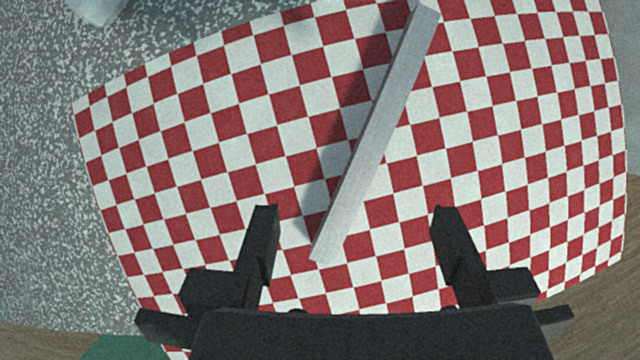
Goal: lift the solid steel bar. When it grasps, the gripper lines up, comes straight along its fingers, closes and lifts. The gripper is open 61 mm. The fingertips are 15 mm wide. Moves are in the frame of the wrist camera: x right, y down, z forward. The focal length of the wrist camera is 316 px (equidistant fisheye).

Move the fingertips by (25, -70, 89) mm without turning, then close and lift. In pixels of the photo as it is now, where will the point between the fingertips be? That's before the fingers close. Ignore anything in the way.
(377, 101)

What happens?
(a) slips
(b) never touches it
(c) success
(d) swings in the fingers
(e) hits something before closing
d

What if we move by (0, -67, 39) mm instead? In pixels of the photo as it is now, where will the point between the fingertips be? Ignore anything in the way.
(347, 81)

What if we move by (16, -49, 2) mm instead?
(393, 98)

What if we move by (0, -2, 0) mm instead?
(356, 215)

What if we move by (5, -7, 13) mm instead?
(364, 200)
